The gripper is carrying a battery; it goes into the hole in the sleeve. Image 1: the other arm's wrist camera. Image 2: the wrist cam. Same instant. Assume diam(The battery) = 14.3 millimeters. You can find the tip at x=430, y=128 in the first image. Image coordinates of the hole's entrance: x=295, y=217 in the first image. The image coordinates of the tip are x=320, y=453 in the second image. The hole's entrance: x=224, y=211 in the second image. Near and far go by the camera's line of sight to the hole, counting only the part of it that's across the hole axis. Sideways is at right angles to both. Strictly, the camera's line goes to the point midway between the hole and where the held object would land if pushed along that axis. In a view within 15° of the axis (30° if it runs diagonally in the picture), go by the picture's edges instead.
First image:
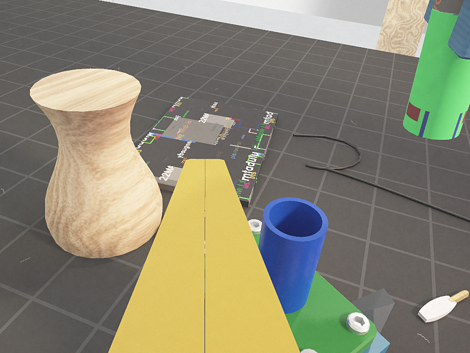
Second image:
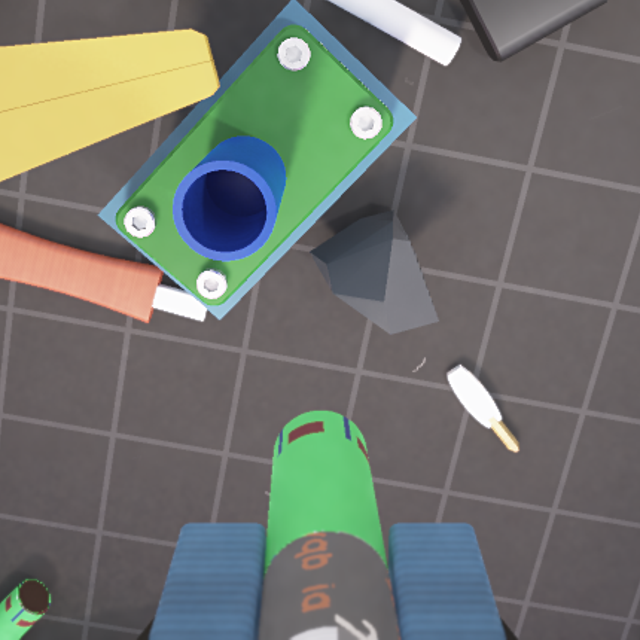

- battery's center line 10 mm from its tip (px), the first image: x=440, y=94
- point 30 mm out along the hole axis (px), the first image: x=315, y=124
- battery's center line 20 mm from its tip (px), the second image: x=324, y=532
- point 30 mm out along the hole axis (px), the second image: x=193, y=264
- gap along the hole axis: 24.9 mm
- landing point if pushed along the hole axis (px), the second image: x=321, y=377
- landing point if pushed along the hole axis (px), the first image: x=401, y=199
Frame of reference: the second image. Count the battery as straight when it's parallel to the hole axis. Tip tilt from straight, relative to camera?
5° away from the camera.
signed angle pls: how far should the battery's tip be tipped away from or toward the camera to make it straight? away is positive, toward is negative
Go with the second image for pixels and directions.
-5°
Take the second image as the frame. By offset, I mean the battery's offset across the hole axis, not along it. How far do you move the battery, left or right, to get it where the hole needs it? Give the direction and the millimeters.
23.5 mm left
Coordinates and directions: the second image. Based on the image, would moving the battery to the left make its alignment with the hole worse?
No
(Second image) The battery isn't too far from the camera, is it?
Yes, it is.
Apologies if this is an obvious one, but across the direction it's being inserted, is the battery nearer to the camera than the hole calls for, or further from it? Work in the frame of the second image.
further
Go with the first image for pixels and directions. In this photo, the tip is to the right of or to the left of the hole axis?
right
